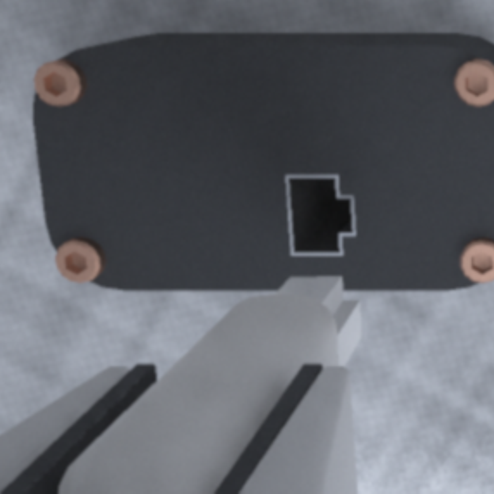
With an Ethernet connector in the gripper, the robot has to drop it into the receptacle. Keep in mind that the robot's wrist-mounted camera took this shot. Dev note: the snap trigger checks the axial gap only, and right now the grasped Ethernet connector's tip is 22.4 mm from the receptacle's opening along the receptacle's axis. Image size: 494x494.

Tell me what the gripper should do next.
Swing the Ethernet connector's rear end 4 degrees to the left and 5 degrees toward the bottom of the picture, pivoting on its leading end. Shift the Ethernet connector 8 mm to the left and 7 mm toward the top of the picture. Then push it straight in.
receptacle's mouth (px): (314, 215)
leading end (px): (318, 319)
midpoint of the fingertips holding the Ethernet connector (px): (239, 447)
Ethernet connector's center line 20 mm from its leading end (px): (268, 387)
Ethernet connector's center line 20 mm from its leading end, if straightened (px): (254, 402)
